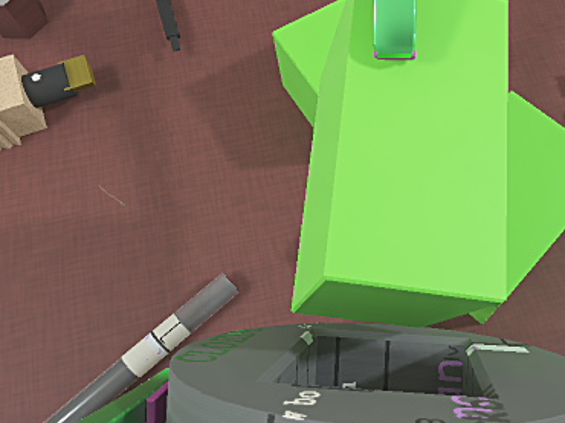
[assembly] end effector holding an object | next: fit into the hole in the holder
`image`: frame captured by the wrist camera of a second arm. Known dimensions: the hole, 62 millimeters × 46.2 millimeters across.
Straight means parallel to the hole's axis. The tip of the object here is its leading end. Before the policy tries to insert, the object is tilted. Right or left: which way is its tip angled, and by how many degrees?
Left, 2 degrees

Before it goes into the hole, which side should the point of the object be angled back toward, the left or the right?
It should be angled back toward the right.

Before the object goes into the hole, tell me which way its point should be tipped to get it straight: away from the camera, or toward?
Away

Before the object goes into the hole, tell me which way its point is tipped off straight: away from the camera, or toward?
Toward

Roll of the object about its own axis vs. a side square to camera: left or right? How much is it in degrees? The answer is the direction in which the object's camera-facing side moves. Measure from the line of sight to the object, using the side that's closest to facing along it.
15° right

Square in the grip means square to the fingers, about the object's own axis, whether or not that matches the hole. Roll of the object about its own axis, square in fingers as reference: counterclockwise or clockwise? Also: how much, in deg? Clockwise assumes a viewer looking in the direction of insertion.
18° counterclockwise

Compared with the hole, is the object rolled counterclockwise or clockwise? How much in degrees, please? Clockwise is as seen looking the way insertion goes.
18° counterclockwise

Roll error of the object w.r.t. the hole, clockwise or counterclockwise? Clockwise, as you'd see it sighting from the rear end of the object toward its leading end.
counterclockwise

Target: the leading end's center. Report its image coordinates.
(382, 308)

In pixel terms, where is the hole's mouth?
(384, 355)

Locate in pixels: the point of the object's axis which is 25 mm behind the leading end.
(389, 217)

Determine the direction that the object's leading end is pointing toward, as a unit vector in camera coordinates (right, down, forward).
[-0.08, 0.94, -0.32]

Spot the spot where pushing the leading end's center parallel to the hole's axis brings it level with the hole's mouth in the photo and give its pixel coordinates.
(380, 355)

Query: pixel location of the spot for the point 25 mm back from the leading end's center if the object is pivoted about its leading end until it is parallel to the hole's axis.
(387, 213)
